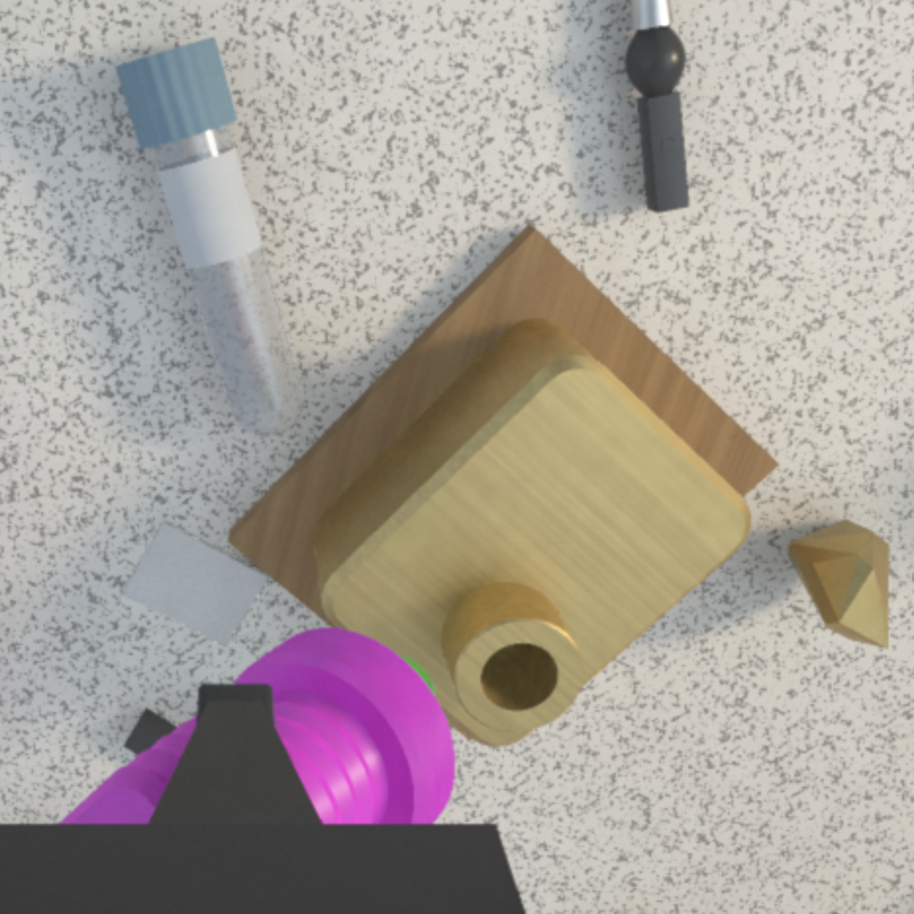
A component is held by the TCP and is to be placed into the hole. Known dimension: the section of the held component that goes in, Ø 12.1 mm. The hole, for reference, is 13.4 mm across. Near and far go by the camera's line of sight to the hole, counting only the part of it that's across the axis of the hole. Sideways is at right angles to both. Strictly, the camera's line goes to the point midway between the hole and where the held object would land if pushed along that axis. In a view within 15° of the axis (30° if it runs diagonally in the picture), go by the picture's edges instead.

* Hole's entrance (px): [519, 677]
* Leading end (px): [399, 690]
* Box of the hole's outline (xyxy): [481, 642, 558, 710]
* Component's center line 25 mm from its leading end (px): [312, 769]
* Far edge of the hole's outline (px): [530, 708]
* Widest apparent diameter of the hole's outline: 78 px
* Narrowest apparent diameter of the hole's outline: 67 px
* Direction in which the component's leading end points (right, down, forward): [0.57, -0.20, 0.80]
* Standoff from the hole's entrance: 27 mm
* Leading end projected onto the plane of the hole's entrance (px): [378, 602]

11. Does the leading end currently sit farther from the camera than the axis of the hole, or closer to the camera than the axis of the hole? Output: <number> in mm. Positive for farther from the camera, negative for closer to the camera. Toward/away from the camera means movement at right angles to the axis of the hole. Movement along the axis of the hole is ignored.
-22

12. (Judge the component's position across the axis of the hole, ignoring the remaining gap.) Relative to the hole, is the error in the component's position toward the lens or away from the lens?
Toward the lens

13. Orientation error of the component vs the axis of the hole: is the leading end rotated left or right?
Right

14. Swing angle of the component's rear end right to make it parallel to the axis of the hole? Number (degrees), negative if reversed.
31

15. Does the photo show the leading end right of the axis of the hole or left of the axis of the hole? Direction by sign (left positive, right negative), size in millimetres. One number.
18

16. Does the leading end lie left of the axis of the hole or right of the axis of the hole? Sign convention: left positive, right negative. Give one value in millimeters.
18

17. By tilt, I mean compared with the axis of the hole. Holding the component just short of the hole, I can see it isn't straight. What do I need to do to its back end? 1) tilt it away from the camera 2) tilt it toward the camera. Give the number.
1

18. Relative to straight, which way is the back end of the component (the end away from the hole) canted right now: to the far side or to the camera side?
Camera side
